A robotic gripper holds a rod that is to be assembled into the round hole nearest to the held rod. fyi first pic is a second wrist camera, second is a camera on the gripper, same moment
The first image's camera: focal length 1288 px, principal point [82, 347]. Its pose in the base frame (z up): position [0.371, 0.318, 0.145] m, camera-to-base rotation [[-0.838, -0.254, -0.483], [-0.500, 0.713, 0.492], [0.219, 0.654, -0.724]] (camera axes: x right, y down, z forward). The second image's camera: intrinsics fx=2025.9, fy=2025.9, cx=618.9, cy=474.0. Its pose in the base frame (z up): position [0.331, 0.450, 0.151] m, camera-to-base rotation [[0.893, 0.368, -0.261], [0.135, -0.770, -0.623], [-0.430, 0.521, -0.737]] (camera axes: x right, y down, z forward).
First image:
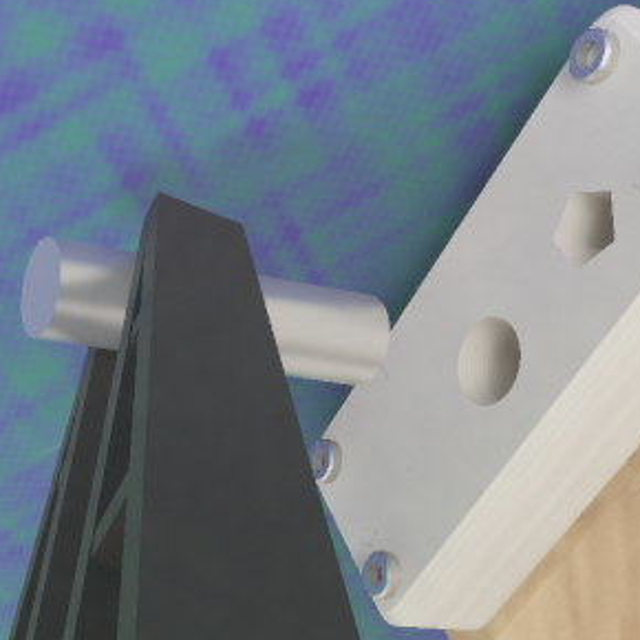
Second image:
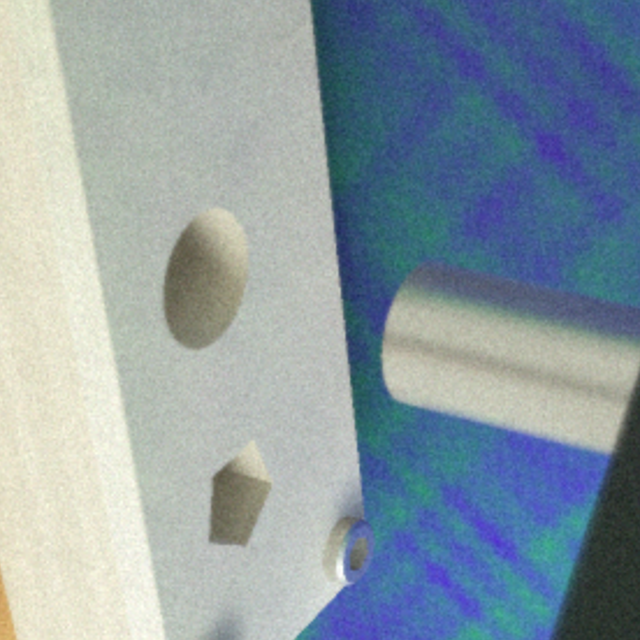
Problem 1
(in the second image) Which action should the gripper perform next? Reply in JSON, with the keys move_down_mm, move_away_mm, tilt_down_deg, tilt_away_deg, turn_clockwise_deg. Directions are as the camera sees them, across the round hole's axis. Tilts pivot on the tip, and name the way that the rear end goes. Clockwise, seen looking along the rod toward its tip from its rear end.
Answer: {"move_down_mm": 0.0, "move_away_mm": 0.0, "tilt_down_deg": 0, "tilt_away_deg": 0, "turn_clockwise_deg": 0}
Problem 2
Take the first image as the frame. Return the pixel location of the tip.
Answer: [361, 340]
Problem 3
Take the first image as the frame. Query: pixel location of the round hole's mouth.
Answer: [488, 361]
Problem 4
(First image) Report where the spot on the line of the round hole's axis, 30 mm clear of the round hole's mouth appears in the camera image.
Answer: [259, 323]
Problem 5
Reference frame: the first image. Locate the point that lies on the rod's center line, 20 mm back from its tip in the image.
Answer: [197, 313]
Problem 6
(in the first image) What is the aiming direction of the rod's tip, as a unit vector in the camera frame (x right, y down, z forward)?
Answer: [0.91, 0.13, 0.40]
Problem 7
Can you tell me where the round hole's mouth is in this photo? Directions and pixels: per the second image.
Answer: [207, 279]
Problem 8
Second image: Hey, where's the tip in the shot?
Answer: [419, 332]
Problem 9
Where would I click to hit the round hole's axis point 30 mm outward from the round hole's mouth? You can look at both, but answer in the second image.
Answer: [589, 372]
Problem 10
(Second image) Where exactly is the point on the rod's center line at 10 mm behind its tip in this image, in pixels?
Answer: [552, 364]
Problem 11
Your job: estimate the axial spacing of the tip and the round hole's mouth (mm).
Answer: 17
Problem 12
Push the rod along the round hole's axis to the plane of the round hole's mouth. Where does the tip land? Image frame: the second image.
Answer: [206, 280]
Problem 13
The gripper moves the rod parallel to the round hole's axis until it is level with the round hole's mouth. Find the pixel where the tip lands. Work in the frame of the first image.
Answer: [488, 361]
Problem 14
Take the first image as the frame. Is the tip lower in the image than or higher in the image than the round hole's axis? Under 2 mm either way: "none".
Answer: none
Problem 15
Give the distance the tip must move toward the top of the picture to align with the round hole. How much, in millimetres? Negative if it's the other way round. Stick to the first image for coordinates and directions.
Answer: 0
